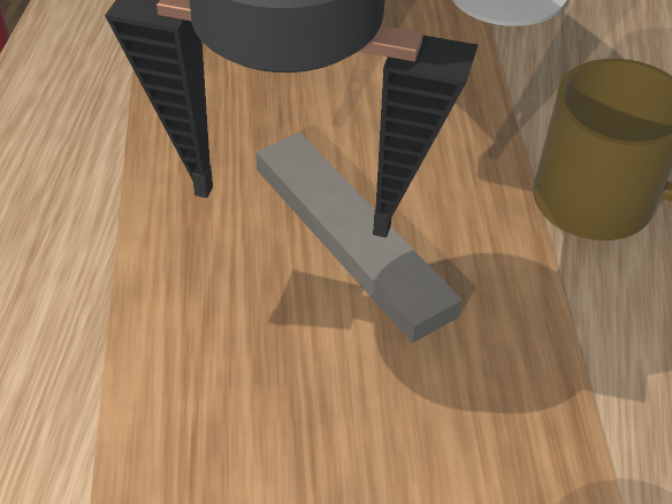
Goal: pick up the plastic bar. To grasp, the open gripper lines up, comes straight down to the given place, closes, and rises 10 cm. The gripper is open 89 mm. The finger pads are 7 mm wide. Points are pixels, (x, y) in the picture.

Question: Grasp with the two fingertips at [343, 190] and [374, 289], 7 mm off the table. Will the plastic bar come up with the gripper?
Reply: No.
